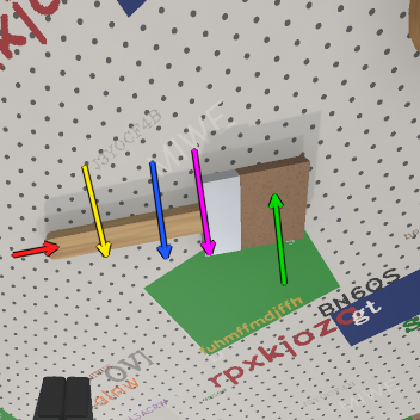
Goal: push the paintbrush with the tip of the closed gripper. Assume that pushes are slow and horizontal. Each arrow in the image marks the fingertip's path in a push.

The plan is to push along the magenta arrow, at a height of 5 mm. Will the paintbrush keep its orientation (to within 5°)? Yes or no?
No
